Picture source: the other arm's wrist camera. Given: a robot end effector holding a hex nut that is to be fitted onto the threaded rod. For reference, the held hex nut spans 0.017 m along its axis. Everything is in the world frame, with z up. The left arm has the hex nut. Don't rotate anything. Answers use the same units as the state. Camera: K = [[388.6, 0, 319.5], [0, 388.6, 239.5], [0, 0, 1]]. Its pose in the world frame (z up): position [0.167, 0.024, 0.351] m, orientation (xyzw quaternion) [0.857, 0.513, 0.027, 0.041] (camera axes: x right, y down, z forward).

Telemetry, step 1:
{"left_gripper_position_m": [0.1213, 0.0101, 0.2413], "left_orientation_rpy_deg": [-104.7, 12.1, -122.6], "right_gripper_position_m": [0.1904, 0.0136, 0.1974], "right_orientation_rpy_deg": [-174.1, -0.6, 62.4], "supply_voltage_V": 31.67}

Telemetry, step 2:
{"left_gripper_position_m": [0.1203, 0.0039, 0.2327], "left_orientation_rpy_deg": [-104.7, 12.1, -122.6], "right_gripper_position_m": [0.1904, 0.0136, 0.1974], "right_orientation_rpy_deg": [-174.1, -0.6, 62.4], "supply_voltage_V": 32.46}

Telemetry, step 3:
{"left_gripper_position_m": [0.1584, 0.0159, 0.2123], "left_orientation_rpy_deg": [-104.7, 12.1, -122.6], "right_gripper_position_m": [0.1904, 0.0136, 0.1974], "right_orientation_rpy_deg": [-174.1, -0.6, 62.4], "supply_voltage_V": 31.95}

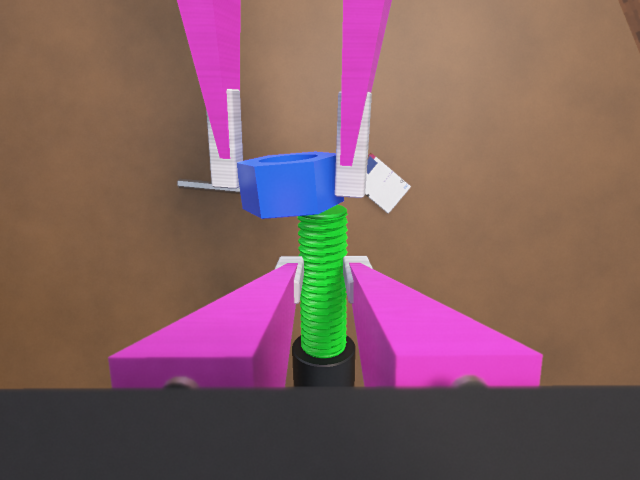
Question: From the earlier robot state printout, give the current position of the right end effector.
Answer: [0.1904, 0.0136, 0.1974]
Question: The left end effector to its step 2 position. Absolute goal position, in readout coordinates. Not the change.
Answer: [0.1203, 0.0039, 0.2327]
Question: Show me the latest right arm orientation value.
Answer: [-174.1, -0.6, 62.4]
